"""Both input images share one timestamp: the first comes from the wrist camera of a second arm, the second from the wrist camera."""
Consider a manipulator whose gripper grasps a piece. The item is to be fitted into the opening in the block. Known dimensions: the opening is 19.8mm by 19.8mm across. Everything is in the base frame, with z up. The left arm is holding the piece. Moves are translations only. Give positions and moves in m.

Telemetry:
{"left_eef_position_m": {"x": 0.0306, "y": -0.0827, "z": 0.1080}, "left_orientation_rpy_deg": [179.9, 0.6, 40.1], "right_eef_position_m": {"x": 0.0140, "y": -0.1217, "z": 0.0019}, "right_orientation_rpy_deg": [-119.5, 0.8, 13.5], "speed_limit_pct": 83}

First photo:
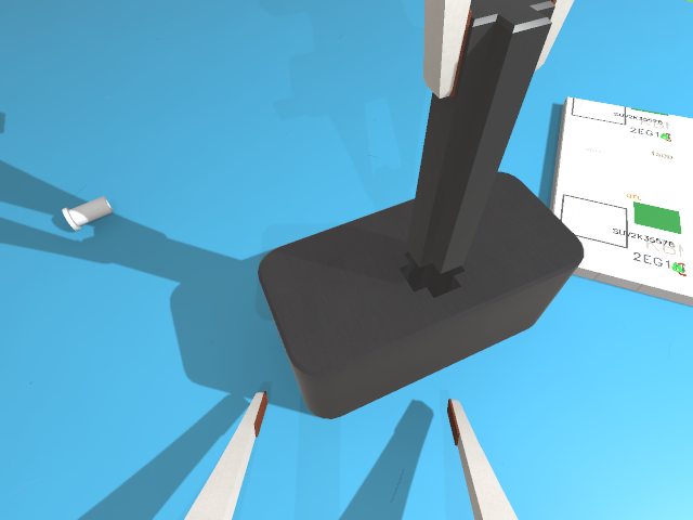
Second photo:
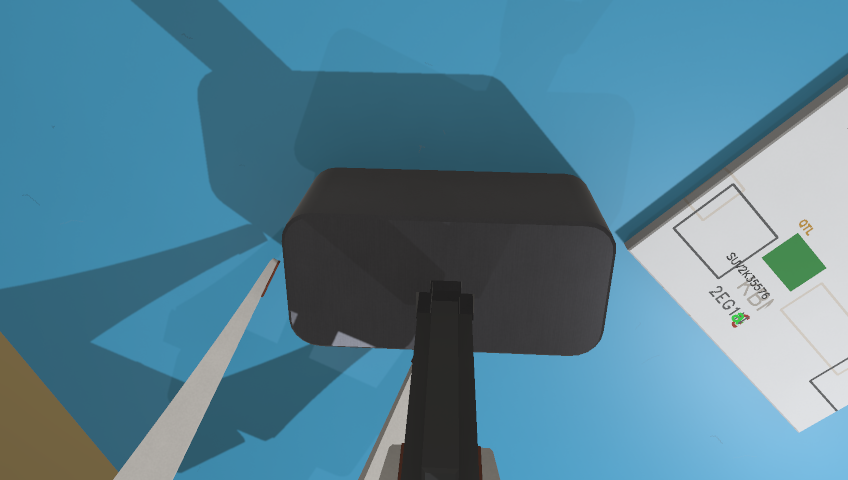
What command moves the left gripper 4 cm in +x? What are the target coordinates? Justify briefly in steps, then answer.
Now at {"x": 0.0306, "y": -0.0827, "z": 0.1080}
Move by {"x": 0.0400, "y": 0.0000, "z": 0.0000}
x: 0.0306 + 0.0400 = 0.0706
y: -0.0827 + 0.0000 = -0.0827
z: 0.1080 + 0.0000 = 0.1080
Final answer: {"x": 0.0706, "y": -0.0827, "z": 0.1080}

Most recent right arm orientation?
[-119.5, 0.8, 13.5]
